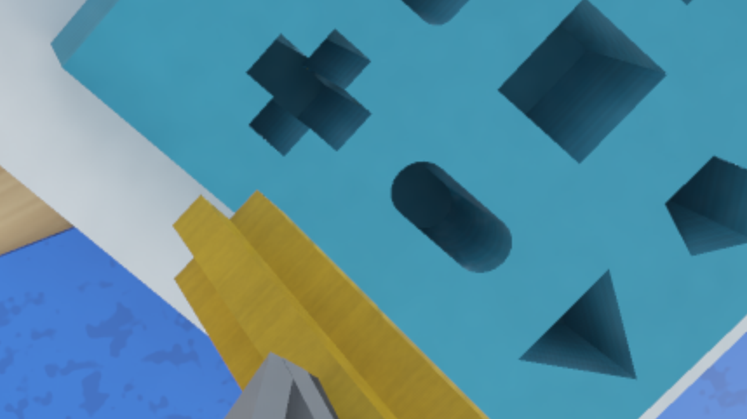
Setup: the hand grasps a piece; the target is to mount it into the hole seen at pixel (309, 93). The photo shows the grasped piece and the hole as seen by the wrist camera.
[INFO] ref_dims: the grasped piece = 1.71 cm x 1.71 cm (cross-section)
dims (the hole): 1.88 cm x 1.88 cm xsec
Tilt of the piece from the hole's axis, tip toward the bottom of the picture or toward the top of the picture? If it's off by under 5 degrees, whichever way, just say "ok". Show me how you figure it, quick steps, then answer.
Tip at (229, 247)
50 mm back along its center line: (330, 375)
If it were straight, that would be at (311, 364)
The difference has a component of 11.2 px toward the bottom of the picture
At about 8.66 px/mm, that's 11.2 / 8.66 = 1.3 mm
Its back end leans asin(1.3 / 50) = 1° that way, so its tip points toward the top of the picture
Answer: ok

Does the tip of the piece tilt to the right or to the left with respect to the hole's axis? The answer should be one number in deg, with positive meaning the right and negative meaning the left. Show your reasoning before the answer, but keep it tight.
Tip at (229, 247)
50 mm back along its center line: (330, 375)
If it were straight, that would be at (311, 364)
The difference has a component of 19.9 px to the right
At about 9.21 px/mm, that's 19.9 / 9.21 = 2.2 mm
Its back end leans asin(2.2 / 50) = 3° that way, so its tip points to the left
Answer: -3

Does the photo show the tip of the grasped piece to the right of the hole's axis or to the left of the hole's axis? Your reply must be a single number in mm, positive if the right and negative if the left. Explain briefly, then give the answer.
Tip at (229, 247), hole at (309, 93)
Gap along the axis ≈ 18.0 mm
Pushed straight in, it lands at (209, 217)
Its miss has a component of 91.8 px to the left
Scale that way ≈ 6.6 px/mm
Offset = 91.8 / 6.6 = 13.9 mm
Answer: -13.9

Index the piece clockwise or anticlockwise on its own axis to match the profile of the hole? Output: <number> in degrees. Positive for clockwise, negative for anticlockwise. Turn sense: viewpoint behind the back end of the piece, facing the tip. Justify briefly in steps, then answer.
Across its tip, its midline runs from (188, 291) to (272, 202)
Matched to the hole, that would run from (189, 291) to (271, 201)
So it's rolled about 1° clockwise
Answer: -1

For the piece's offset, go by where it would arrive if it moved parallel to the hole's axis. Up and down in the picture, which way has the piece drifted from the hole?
Down

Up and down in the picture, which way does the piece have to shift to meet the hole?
Up

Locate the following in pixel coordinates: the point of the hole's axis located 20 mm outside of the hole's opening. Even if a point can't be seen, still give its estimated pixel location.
(342, 115)

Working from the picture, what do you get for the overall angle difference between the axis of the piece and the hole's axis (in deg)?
3 degrees
